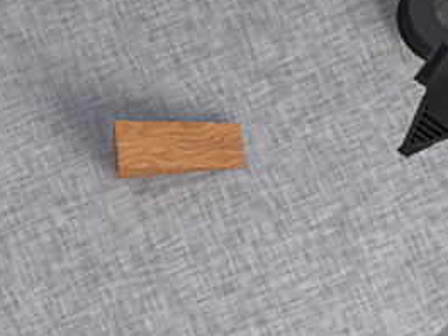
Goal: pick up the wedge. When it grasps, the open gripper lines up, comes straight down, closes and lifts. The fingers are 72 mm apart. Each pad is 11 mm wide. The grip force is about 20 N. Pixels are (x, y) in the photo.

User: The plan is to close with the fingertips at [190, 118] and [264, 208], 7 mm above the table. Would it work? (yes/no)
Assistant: no
